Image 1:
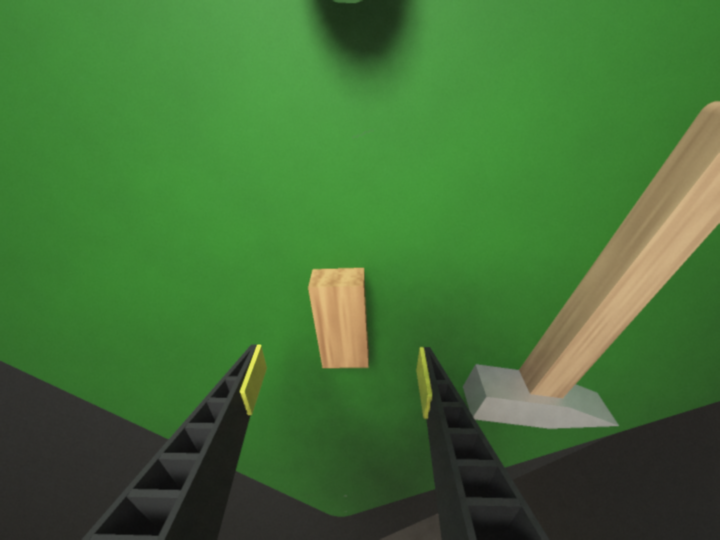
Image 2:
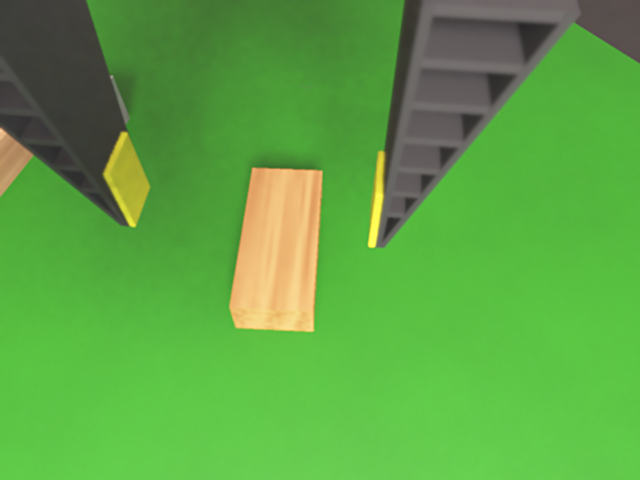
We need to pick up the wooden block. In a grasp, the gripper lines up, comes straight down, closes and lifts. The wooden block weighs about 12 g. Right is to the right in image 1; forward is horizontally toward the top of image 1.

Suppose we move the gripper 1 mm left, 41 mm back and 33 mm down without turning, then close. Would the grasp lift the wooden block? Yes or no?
Yes
